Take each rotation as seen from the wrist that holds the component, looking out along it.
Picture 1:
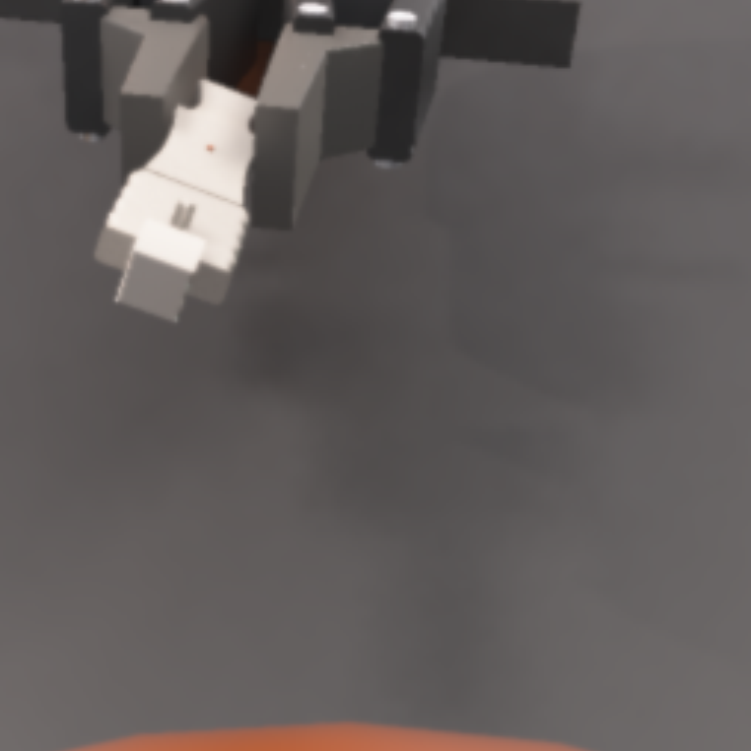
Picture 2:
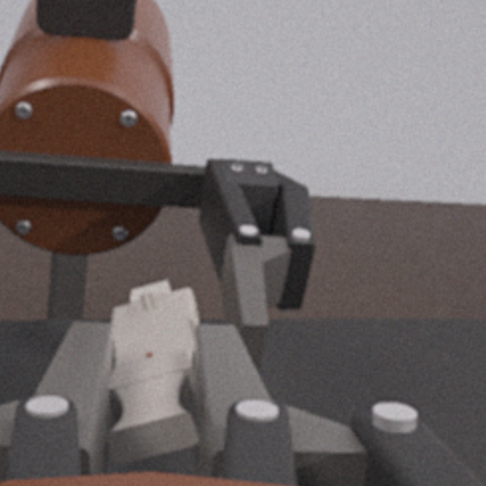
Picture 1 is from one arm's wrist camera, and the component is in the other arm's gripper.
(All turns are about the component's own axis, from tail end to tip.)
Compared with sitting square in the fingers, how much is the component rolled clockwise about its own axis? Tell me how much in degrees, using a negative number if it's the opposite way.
-17
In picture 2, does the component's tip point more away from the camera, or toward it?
away
